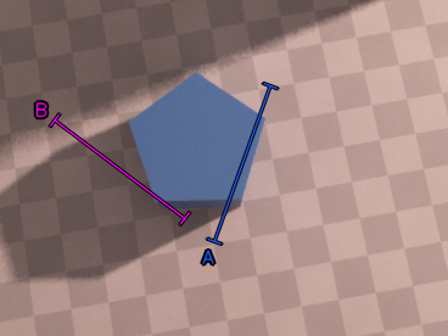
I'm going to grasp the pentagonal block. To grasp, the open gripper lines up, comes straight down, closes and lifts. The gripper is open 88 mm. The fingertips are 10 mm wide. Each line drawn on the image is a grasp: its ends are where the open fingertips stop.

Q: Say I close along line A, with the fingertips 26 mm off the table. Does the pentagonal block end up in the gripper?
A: Yes.
